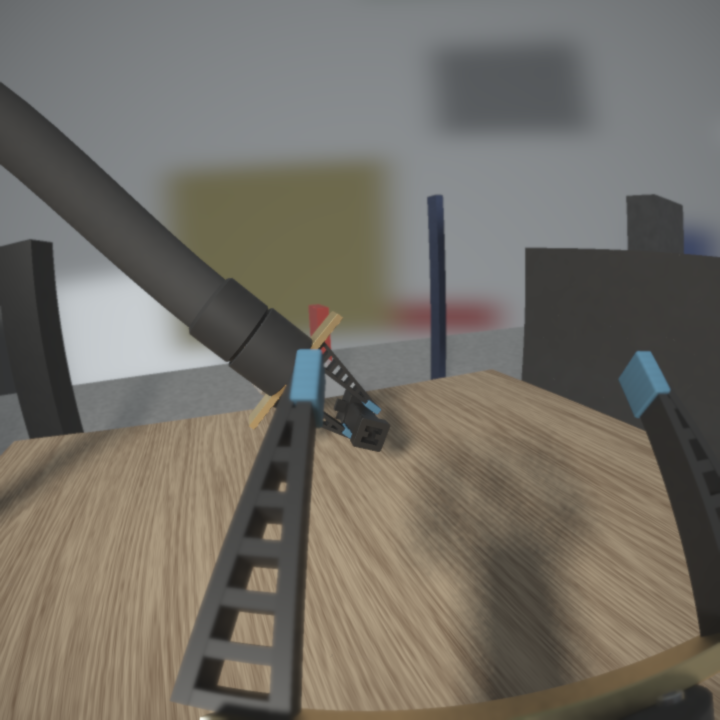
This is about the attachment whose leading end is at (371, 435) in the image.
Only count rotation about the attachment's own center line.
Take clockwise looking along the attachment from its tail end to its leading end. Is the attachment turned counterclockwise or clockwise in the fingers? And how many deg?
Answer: 21° clockwise
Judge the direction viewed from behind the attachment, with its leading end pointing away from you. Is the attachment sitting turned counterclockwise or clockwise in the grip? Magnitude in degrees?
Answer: 21° clockwise
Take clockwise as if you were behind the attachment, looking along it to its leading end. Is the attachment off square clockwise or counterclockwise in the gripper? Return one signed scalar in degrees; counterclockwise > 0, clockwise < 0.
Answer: -21
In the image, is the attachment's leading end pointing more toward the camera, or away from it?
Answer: toward
